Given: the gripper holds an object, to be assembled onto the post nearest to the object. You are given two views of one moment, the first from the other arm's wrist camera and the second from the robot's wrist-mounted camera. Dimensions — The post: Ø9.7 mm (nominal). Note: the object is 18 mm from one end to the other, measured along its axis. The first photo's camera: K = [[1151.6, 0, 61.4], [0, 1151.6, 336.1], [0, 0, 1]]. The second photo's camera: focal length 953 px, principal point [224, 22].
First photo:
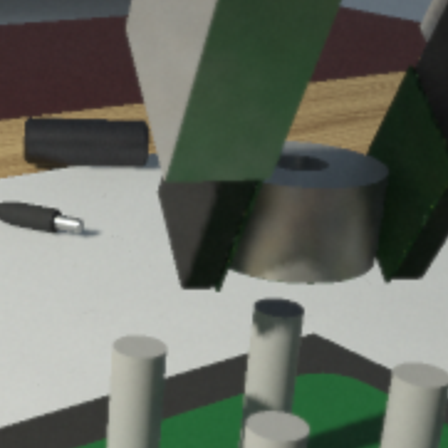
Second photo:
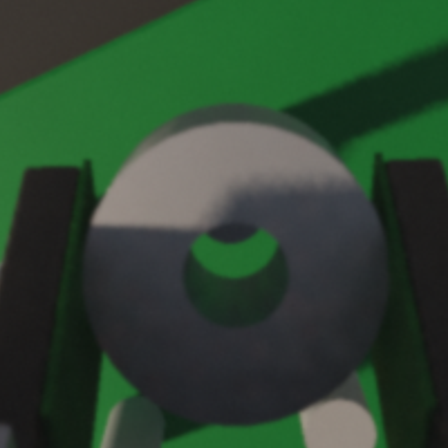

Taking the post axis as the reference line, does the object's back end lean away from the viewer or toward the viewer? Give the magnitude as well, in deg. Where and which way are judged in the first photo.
0 degrees

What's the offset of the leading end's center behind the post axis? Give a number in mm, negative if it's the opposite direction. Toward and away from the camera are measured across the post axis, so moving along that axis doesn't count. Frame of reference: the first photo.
-0.2

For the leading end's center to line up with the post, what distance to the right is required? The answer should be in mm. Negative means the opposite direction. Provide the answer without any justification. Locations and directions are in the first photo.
-0.5
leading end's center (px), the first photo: [287, 253]
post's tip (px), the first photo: [279, 307]
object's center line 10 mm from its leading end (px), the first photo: [293, 202]
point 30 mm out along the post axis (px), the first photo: [296, 155]
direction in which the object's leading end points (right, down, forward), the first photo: [-0.03, 0.91, 0.41]
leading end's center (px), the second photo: [233, 232]
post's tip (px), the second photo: [230, 208]
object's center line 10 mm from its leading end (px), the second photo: [234, 255]
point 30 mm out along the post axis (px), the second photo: [232, 276]
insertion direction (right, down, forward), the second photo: [0.00, -0.04, 1.00]
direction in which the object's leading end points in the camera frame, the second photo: [0.00, -0.03, 1.00]
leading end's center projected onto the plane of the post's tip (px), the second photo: [232, 211]
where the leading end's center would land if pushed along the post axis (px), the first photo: [281, 308]
